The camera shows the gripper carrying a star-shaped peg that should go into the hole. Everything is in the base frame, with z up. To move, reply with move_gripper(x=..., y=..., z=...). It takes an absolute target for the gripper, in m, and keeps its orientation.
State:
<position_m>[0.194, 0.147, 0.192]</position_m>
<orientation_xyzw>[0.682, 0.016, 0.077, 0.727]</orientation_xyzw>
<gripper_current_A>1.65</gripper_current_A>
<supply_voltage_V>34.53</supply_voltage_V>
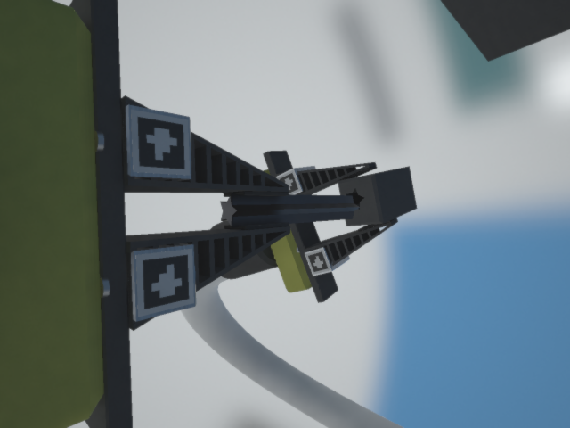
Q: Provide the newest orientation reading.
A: [0.682, 0.016, 0.077, 0.727]
